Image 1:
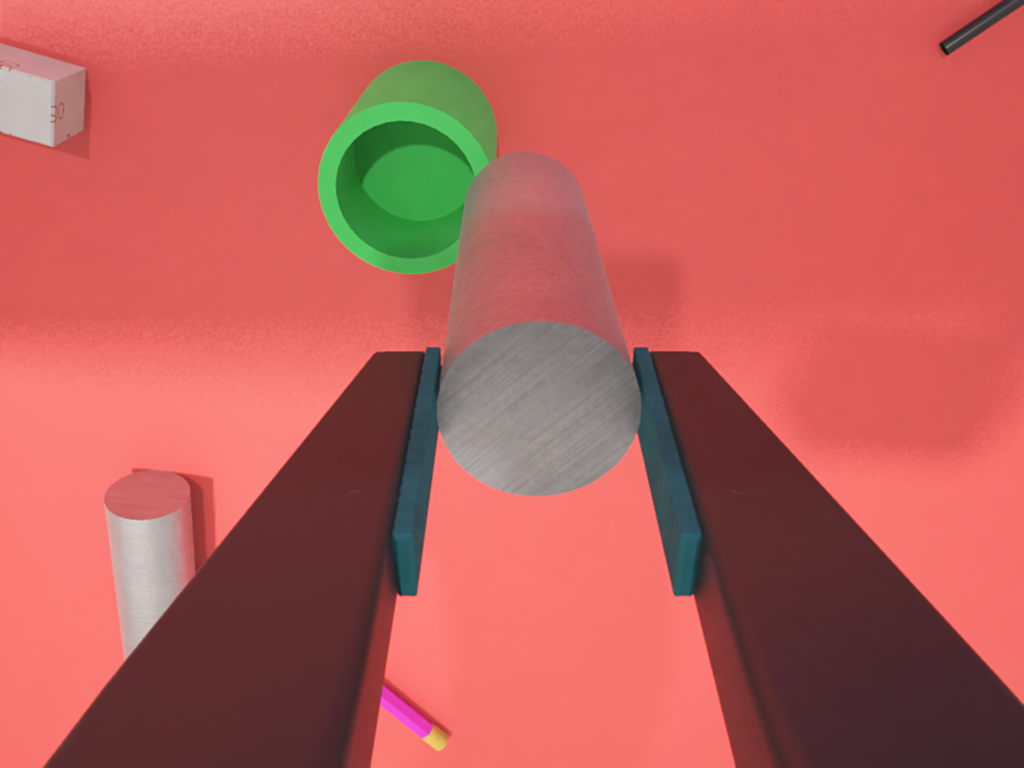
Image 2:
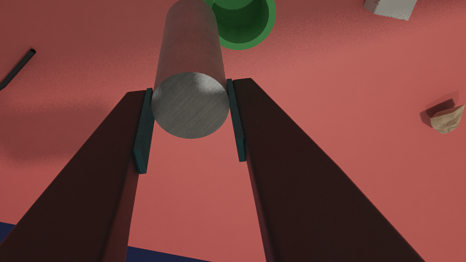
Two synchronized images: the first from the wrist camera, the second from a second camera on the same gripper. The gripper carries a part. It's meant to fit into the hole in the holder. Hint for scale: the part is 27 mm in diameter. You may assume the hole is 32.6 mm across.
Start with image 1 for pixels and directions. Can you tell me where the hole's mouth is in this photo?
(406, 192)

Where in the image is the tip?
(524, 212)

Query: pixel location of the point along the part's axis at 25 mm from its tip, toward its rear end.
(527, 252)

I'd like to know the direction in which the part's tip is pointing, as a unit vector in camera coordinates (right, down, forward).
[-0.01, -0.49, 0.87]

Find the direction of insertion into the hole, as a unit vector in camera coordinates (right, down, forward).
[0.00, -0.51, 0.86]

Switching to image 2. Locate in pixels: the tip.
(191, 23)

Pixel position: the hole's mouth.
(240, 15)

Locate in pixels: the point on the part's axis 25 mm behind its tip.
(191, 41)

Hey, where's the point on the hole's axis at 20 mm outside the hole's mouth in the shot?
(244, 26)

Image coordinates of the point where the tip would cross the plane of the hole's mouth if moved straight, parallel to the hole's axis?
(191, 18)

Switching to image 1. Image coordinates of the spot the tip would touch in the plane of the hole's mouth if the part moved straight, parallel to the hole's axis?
(524, 198)

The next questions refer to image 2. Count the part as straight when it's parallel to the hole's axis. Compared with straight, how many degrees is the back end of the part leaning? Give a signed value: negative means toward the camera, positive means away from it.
+2°

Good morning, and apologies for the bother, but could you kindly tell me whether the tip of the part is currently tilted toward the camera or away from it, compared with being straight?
Toward

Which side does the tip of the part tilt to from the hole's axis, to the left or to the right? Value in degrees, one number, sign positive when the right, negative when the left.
0

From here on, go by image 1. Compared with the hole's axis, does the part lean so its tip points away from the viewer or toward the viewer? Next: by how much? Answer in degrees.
2° away

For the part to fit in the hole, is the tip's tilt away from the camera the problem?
Yes
